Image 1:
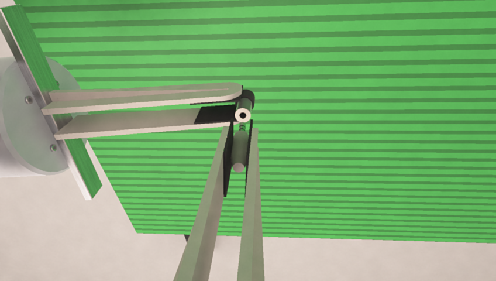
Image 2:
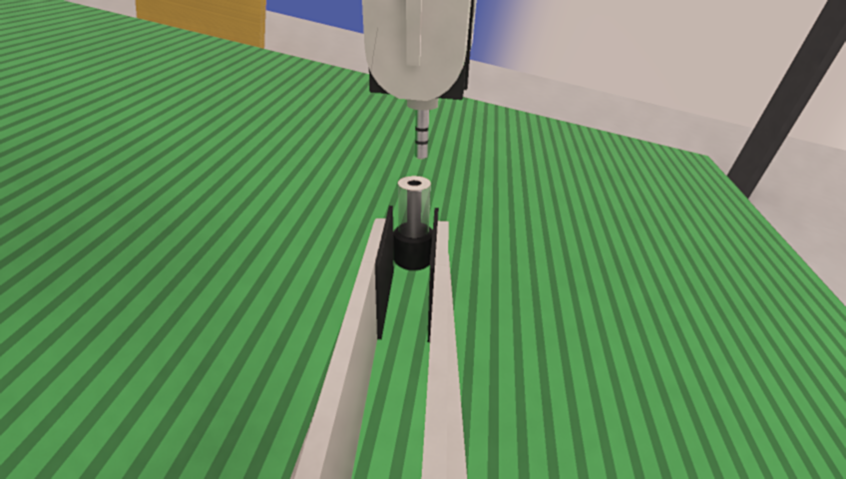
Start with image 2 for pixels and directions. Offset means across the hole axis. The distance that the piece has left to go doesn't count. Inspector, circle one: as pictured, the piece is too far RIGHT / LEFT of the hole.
Right
